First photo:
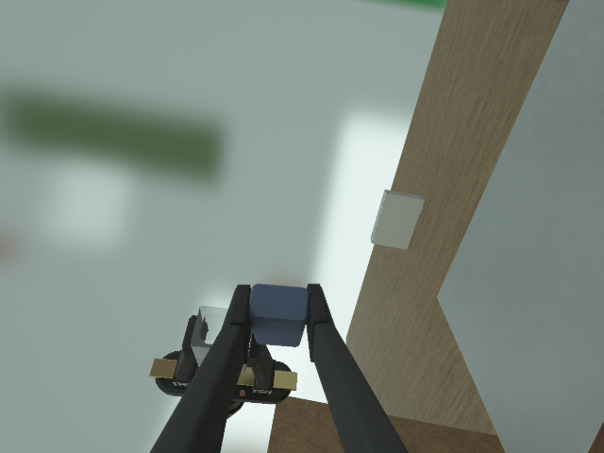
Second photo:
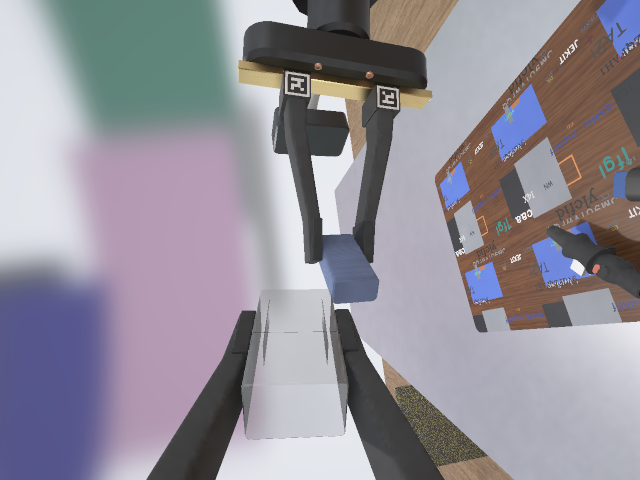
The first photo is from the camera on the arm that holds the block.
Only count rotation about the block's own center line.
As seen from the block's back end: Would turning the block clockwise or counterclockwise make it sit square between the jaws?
Counterclockwise
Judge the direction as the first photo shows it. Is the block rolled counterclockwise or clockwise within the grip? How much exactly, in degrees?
Clockwise, 6 deg
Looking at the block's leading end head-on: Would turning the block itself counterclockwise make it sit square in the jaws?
No
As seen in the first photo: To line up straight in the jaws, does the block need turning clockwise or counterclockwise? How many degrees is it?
Counterclockwise, 6 deg
